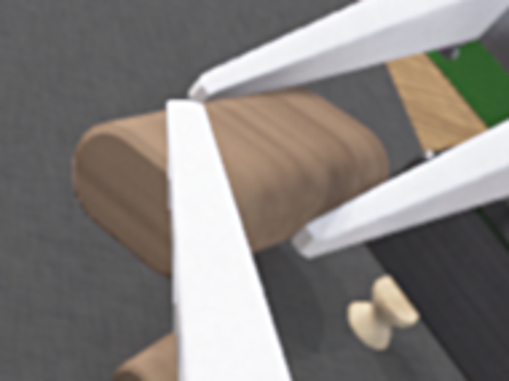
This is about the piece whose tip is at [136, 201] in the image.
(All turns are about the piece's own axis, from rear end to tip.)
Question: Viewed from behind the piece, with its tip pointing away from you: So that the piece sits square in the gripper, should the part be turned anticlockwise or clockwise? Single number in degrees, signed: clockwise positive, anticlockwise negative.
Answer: -20

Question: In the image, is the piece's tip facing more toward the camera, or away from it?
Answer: Toward
